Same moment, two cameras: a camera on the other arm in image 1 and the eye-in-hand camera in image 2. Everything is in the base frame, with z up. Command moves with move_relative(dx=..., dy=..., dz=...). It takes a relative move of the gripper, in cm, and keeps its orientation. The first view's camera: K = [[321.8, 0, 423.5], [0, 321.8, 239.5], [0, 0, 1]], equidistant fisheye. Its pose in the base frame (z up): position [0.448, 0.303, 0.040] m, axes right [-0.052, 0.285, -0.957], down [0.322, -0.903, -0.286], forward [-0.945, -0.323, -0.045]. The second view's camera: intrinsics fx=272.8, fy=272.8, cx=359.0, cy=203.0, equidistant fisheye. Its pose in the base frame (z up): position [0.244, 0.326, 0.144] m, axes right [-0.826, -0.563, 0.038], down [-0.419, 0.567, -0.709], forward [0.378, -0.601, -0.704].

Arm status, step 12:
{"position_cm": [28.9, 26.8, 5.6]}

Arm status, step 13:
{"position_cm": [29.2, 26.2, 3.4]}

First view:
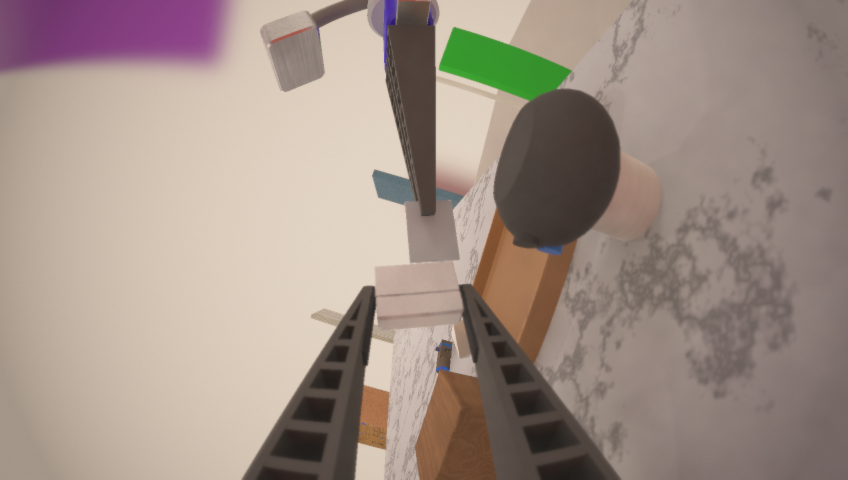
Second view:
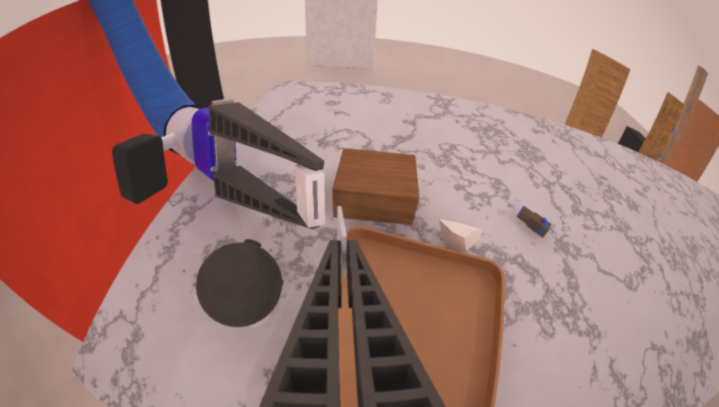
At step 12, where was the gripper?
[28.9, 26.8, 5.6]
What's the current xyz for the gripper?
[29.2, 26.2, 3.4]
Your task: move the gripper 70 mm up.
move_relative(dx=0.0, dy=0.0, dz=7.0)
